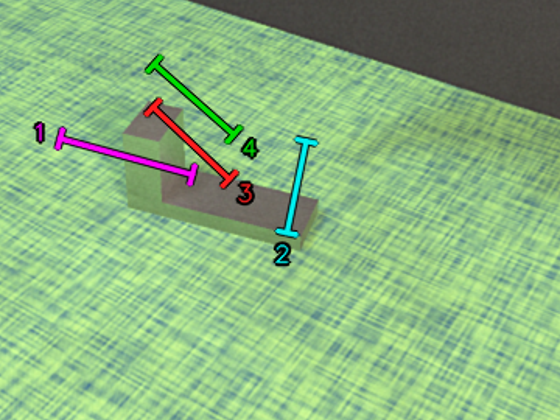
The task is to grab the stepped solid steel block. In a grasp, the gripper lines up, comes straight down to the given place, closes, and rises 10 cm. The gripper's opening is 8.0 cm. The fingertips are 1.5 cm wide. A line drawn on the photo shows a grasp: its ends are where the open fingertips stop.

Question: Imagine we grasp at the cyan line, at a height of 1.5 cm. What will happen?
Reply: The fingers miss it, and close on air.
